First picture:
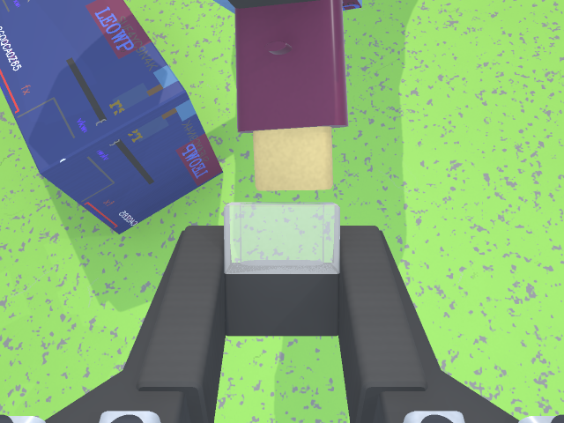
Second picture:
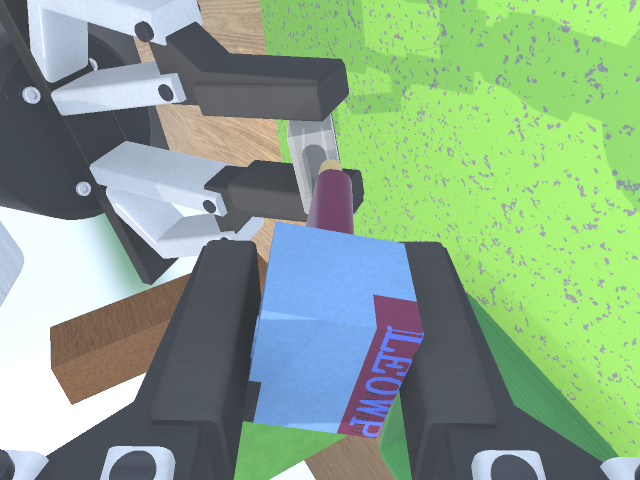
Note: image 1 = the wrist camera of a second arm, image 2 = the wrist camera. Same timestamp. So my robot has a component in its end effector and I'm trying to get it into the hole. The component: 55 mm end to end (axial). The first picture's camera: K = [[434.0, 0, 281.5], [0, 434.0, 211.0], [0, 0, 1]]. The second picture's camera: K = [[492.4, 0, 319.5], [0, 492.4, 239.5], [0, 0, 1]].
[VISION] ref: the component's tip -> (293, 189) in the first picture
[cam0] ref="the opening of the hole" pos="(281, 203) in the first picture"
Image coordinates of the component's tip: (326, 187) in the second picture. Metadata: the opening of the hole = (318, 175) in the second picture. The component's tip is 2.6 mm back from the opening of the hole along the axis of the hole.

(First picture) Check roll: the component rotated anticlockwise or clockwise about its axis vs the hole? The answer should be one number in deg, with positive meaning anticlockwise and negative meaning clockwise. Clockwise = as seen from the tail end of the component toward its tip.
-22

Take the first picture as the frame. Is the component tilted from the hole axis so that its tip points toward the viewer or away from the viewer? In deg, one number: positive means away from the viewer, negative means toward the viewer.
2

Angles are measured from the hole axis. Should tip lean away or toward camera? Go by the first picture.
toward

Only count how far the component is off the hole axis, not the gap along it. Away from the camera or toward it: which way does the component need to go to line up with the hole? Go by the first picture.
toward
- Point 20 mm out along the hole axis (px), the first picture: (281, 96)
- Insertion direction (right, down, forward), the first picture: [0.00, 1.00, 0.08]
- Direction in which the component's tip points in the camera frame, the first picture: [0.04, 0.99, 0.12]

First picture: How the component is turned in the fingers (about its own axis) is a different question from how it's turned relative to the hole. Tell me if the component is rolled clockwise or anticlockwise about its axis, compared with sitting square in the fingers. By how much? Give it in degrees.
Clockwise, 11 deg
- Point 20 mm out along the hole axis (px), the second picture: (320, 225)
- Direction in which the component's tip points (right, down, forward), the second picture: [0.01, -0.58, 0.81]
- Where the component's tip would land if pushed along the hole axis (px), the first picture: (293, 203)
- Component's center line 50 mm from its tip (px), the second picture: (325, 354)
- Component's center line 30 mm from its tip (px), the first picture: (287, 27)
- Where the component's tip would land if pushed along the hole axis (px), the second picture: (325, 182)

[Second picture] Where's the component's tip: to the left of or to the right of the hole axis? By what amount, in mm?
Right, 2 mm

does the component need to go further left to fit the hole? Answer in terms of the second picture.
yes
